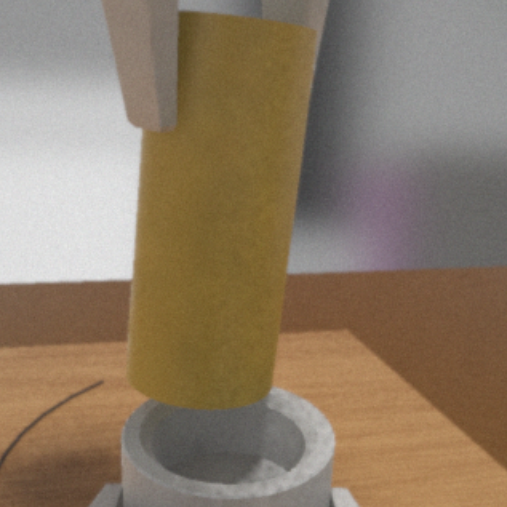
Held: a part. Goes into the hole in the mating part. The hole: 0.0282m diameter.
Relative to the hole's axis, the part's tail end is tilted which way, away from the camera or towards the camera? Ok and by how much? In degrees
away, 4 deg

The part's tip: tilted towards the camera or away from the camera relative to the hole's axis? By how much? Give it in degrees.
towards, 4 deg

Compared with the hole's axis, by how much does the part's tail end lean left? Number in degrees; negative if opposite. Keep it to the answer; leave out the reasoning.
-4

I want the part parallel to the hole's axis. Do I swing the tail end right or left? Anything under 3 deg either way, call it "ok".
left

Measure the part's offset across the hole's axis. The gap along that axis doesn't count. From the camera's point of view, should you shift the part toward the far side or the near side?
The near side

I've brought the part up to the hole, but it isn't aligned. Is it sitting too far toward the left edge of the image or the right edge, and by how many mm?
The left edge, 5.6 mm

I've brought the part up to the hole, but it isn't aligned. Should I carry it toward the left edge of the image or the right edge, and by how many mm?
The right edge, 5.6 mm

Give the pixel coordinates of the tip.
[199, 376]

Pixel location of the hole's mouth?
[228, 429]

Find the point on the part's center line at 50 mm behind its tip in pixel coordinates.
[226, 106]

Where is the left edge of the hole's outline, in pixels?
[151, 429]

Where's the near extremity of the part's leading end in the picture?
[198, 409]

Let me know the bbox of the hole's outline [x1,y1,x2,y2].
[150, 391, 306, 476]

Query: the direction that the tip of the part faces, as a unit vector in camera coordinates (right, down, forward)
[-0.11, 0.95, 0.28]

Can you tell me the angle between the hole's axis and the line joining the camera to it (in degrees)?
58 deg

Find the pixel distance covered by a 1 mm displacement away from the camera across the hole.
3.0

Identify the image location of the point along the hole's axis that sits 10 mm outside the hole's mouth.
[230, 381]

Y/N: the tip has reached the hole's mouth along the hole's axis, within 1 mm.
no

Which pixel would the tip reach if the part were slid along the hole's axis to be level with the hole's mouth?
[199, 405]

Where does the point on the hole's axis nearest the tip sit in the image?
[229, 399]
